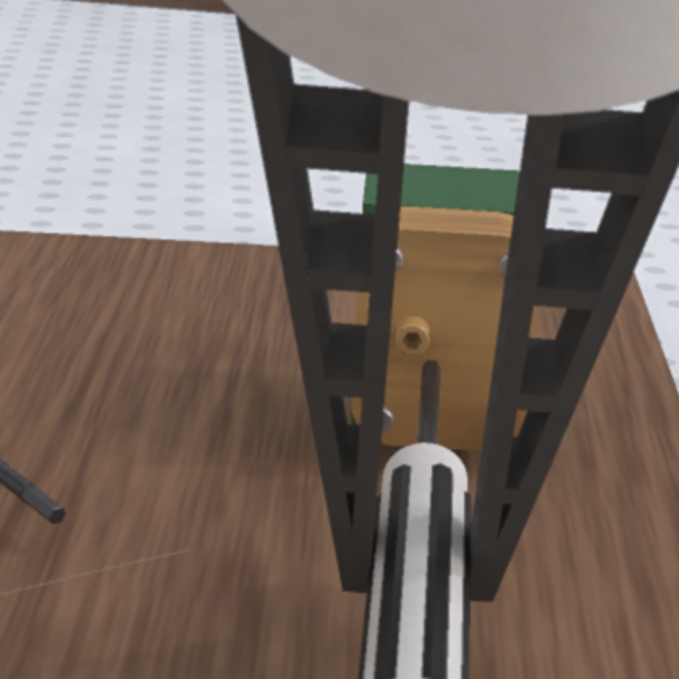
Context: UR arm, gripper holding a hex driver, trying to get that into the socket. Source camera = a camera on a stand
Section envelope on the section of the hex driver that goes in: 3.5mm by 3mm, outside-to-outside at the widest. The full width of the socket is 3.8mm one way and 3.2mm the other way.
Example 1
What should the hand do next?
Tilt the hex driver's back end 5° to the near side, pivoting on its tip. Move the hex driver 4 mm left and 4 mm to the near side. Then guide it straight in.
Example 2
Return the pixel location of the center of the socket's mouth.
x=412, y=340
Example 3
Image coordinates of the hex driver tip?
x=431, y=367
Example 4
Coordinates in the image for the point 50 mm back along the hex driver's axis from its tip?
x=423, y=505
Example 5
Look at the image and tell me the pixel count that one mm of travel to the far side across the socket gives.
5.1
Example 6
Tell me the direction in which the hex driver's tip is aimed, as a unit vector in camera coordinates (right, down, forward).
[0.02, -0.46, 0.89]
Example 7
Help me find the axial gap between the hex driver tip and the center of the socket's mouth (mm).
2 mm
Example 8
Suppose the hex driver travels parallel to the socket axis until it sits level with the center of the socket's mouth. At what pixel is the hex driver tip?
x=431, y=362
